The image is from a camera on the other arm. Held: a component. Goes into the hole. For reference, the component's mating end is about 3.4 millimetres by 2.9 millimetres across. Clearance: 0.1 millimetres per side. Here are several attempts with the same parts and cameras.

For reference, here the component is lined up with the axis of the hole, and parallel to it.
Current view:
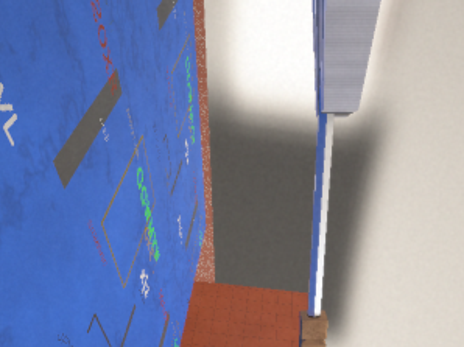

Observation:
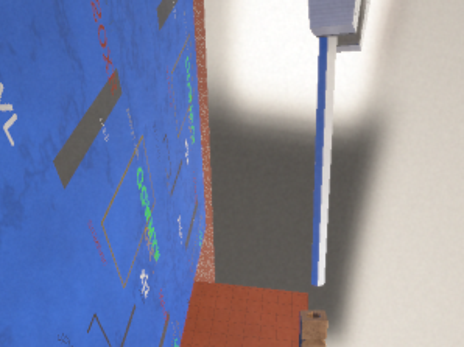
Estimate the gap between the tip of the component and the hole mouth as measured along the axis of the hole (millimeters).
8.9

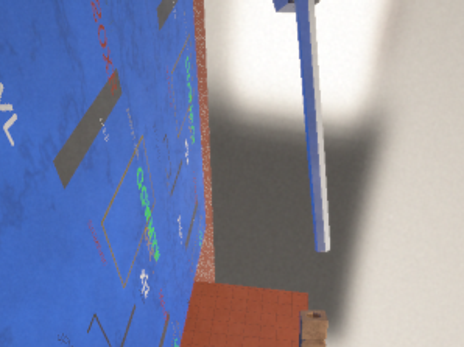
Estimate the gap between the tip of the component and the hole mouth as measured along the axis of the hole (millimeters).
16.0

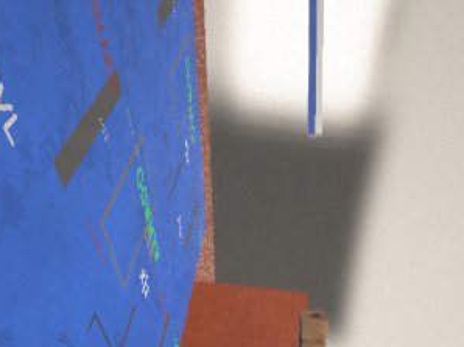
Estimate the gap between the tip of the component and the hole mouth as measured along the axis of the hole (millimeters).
37.9

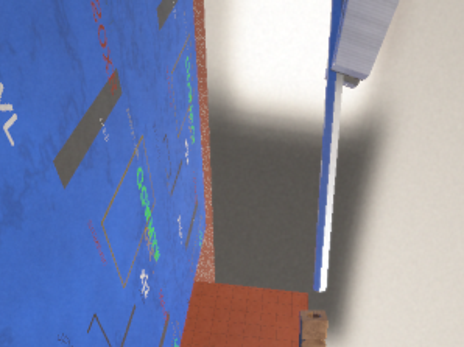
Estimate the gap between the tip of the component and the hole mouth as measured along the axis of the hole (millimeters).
5.6

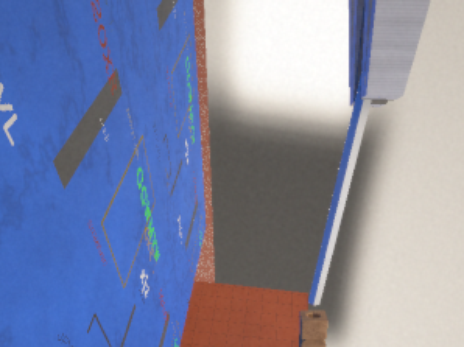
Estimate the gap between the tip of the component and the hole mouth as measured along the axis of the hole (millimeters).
2.6

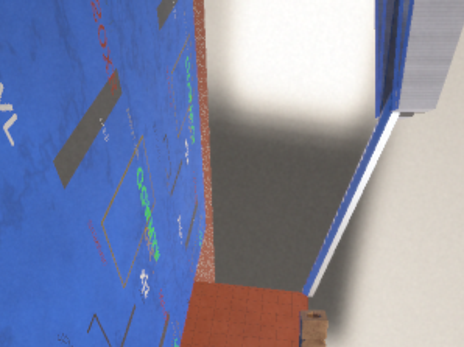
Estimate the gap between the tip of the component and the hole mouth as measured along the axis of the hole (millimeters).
3.4

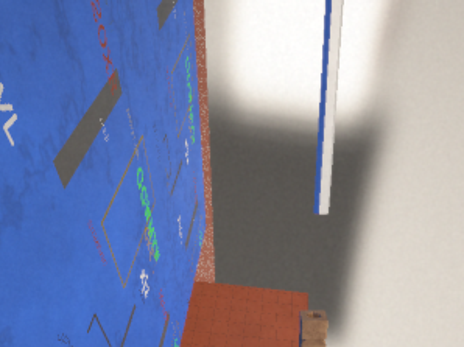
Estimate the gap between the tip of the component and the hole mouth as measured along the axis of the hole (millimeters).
23.3
